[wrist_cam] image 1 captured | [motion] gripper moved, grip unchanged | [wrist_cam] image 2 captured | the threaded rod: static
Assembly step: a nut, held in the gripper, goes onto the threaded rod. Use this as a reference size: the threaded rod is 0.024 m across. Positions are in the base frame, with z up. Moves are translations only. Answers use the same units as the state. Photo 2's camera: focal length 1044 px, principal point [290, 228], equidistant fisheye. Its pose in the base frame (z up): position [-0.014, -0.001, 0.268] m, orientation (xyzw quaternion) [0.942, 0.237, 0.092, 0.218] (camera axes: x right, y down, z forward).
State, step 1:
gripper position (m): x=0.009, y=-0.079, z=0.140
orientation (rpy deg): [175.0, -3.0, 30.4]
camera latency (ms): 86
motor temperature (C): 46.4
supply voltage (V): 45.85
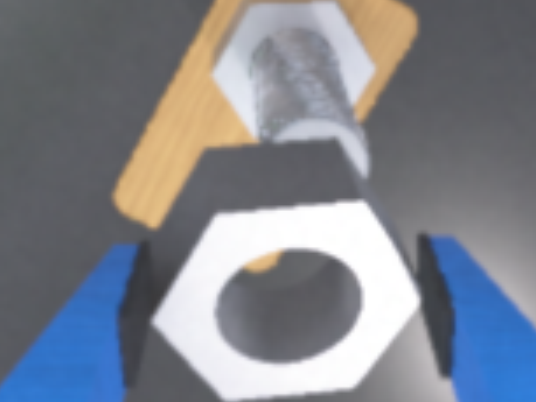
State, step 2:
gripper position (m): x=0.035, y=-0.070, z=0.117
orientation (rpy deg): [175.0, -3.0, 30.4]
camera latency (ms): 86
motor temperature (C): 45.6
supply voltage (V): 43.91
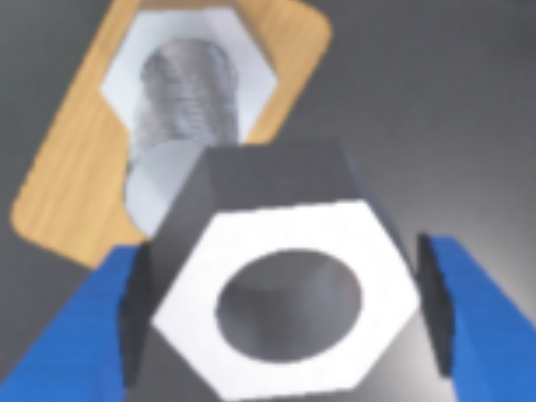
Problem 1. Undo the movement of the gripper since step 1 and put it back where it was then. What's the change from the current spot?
x=-0.026, y=-0.009, z=0.023
